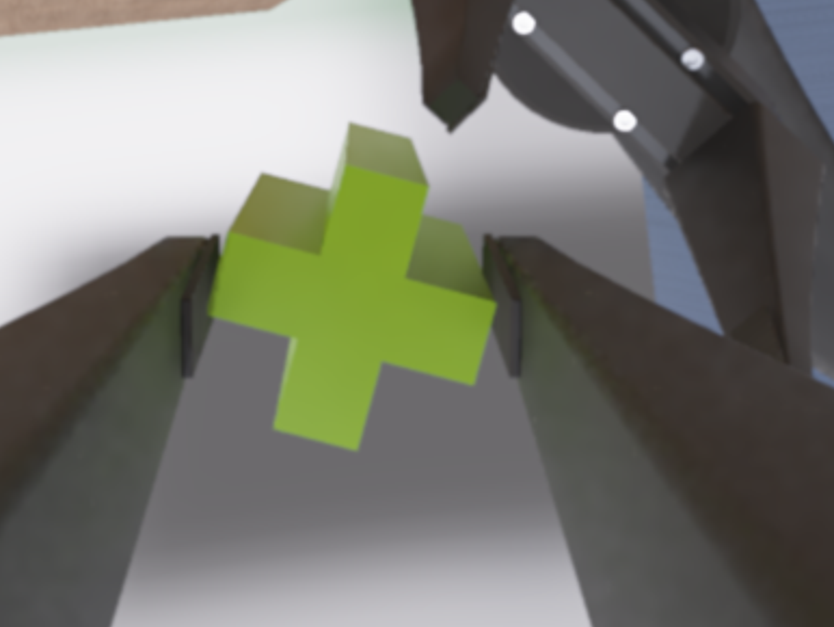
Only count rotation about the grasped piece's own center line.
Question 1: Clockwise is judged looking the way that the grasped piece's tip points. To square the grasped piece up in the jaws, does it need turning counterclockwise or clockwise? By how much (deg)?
15 degrees counterclockwise

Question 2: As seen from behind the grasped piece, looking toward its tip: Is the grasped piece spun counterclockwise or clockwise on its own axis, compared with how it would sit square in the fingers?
Clockwise

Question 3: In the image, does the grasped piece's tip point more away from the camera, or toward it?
Away

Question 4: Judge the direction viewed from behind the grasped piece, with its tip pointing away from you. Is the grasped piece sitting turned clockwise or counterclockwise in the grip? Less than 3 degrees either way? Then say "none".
Clockwise
